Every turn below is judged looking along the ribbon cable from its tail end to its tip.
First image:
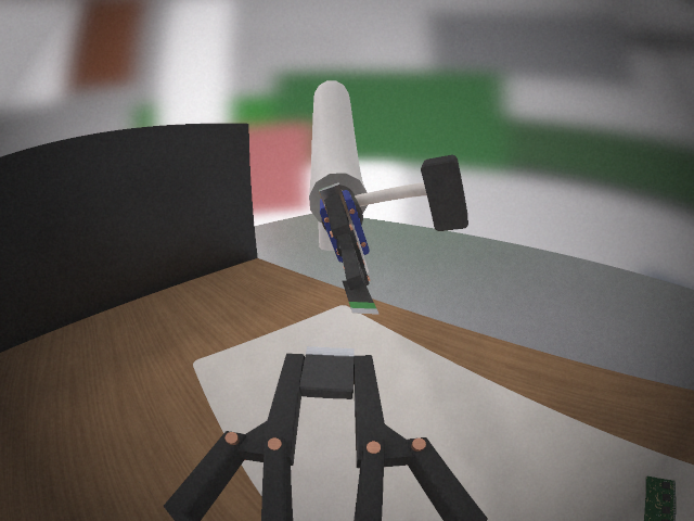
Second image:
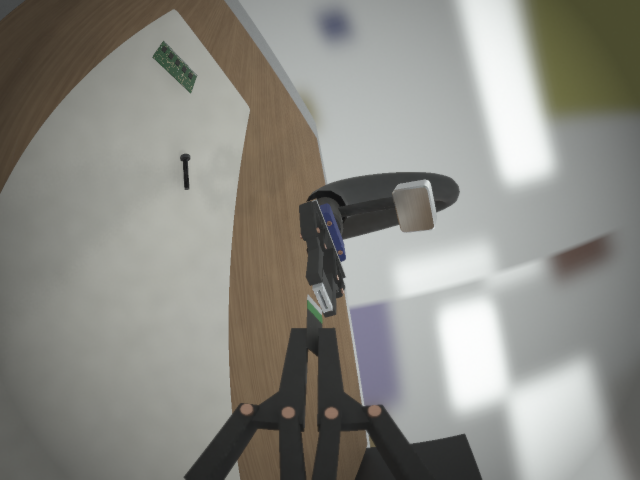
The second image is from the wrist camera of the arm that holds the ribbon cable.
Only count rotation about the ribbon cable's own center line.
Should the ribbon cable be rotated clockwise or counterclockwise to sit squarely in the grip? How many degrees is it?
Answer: clockwise, 29 deg
